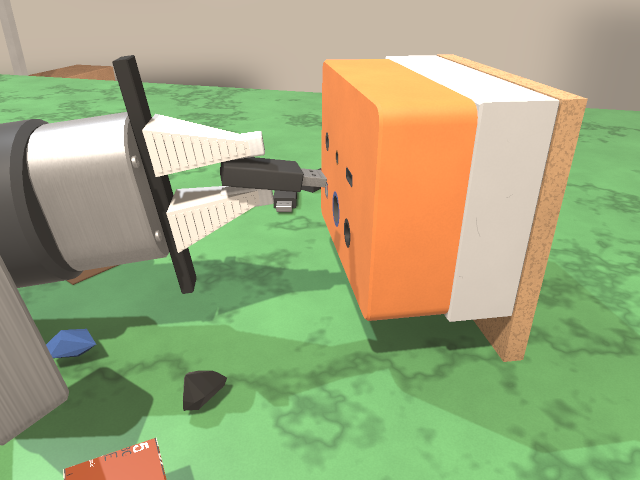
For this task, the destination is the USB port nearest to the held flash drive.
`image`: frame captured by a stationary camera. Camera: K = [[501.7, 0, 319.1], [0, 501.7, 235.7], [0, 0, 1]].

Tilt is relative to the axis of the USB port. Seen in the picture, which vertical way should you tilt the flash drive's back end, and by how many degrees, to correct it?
Down, 8°
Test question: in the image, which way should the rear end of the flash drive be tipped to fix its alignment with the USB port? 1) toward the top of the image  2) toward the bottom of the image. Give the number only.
2
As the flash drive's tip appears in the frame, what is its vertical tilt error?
Tip tilted down
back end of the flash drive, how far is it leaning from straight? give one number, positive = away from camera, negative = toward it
-7°
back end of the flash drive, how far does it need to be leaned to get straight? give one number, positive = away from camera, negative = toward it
+7°
